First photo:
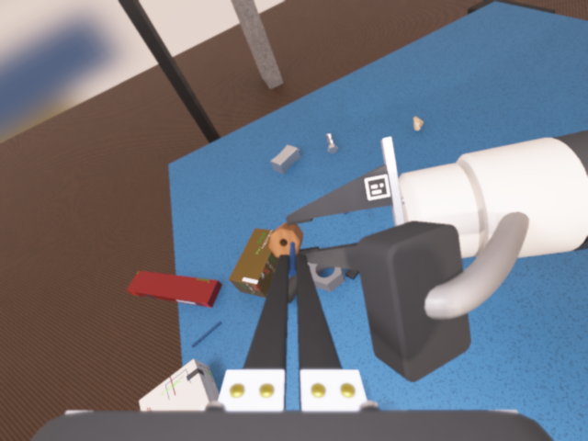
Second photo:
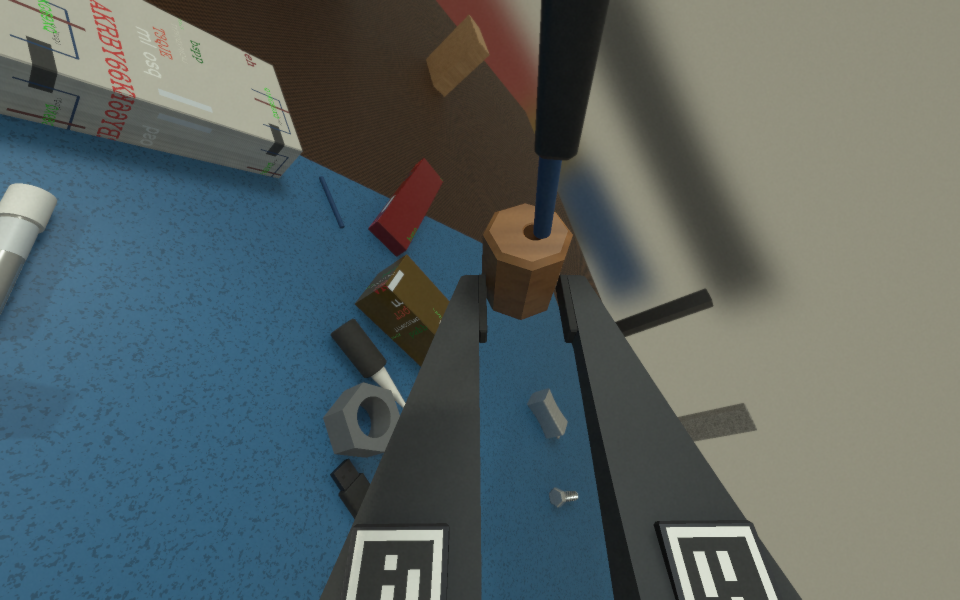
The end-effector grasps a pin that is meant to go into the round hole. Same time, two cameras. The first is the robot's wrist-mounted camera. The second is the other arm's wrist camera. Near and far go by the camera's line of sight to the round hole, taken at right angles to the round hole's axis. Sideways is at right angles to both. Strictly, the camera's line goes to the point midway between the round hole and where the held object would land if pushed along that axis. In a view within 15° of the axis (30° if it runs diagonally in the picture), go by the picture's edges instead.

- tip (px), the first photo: (292, 244)
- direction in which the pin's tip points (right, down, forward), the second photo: [0.09, 0.43, 0.90]
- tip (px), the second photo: (542, 231)
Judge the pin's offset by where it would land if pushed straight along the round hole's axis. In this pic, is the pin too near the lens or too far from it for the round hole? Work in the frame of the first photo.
Too near
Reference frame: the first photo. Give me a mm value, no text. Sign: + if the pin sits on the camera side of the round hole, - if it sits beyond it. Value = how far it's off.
5.2
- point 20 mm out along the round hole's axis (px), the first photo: (278, 250)
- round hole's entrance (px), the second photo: (534, 231)
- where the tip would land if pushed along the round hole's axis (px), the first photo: (294, 241)
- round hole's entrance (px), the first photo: (283, 242)
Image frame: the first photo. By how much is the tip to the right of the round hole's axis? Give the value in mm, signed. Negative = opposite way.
+6.1
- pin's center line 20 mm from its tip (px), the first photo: (292, 255)
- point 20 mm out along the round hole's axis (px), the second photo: (548, 165)
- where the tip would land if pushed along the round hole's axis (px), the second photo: (536, 255)
